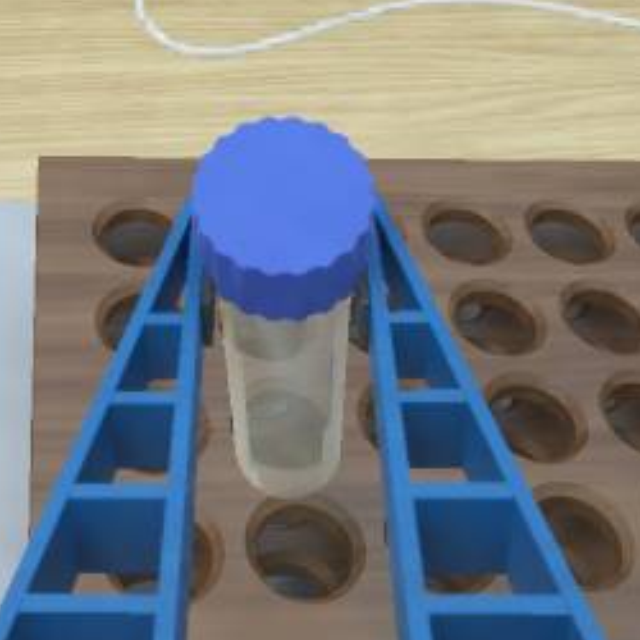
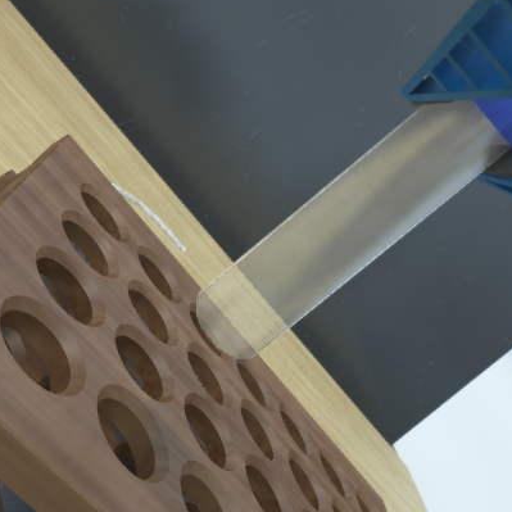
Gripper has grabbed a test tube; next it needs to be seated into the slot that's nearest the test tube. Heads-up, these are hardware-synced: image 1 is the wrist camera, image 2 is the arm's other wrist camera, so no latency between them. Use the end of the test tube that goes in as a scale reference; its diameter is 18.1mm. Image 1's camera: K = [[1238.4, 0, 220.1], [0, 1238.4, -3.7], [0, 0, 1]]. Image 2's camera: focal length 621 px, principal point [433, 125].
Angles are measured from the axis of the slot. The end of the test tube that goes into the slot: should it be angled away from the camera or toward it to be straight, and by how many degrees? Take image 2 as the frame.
Toward the camera, 17°
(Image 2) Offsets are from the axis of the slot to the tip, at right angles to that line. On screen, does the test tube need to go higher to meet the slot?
No
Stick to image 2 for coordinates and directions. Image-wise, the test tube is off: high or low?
High
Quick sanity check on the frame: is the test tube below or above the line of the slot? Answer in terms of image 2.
Above
